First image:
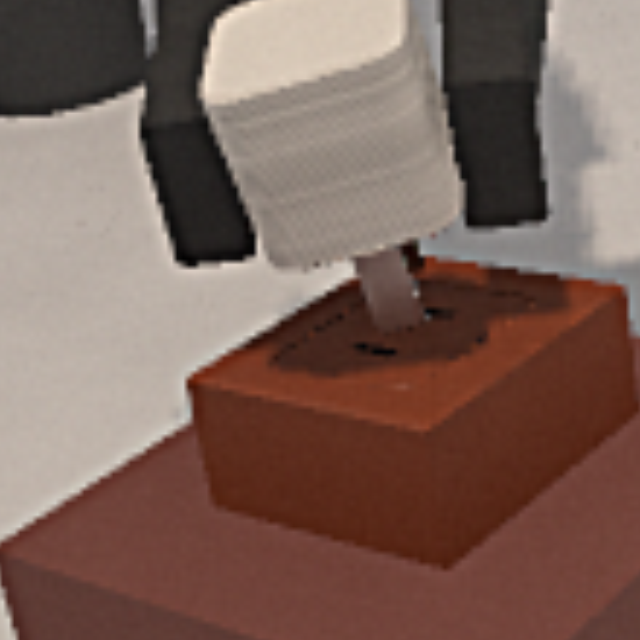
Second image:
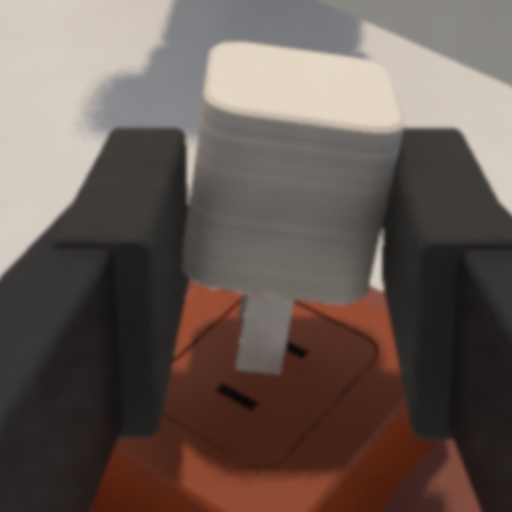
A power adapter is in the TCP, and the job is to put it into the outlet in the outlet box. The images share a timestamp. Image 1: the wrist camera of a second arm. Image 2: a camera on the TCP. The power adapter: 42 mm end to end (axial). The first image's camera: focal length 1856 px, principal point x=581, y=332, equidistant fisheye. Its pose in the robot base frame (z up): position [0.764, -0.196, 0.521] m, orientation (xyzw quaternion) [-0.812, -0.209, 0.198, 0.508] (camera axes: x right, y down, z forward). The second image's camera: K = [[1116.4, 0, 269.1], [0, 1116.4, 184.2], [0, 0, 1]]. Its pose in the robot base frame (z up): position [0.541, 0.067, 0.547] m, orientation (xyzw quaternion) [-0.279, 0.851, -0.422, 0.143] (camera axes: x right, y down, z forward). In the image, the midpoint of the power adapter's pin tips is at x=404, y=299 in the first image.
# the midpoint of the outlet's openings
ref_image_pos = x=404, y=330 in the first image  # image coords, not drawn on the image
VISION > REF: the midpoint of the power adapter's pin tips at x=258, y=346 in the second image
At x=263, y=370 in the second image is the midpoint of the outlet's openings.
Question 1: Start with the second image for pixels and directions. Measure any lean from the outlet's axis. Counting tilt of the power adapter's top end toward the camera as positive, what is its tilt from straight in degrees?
-12°

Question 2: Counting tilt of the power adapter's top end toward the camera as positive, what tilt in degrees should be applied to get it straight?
12°

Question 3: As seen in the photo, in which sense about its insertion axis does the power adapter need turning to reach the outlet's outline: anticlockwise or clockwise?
clockwise

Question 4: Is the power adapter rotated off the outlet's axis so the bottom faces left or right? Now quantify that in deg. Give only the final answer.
9° left

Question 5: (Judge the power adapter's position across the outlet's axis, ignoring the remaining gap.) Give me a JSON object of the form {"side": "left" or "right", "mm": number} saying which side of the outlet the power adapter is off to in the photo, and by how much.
{"side": "left", "mm": 0.7}

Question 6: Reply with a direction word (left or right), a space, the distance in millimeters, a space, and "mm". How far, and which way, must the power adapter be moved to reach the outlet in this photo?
right 0.7 mm

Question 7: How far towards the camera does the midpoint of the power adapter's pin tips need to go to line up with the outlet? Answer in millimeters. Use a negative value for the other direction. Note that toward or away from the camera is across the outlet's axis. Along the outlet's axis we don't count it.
0.6

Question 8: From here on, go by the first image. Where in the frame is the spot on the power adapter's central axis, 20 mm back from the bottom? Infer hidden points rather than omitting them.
x=357, y=175

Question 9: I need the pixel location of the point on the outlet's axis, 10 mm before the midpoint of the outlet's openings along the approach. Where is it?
x=393, y=261

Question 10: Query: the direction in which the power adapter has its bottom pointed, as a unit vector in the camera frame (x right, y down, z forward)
[0.25, 0.78, 0.58]

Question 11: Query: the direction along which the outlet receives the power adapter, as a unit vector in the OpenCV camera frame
[0.11, 0.91, 0.40]

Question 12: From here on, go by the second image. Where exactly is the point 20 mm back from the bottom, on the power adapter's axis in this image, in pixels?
x=278, y=226

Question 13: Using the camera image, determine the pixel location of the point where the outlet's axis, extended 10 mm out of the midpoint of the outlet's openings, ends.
x=262, y=322

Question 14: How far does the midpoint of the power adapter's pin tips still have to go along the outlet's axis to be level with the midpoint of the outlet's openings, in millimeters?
4.7 mm

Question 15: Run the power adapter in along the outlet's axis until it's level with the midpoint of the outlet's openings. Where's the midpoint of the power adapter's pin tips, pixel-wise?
x=258, y=368

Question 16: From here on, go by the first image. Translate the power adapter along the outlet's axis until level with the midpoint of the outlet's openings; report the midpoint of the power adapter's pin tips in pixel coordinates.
x=409, y=331

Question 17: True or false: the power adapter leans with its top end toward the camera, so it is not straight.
True

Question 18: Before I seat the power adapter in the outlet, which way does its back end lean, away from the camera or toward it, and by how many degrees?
Toward the camera, by 11 degrees.
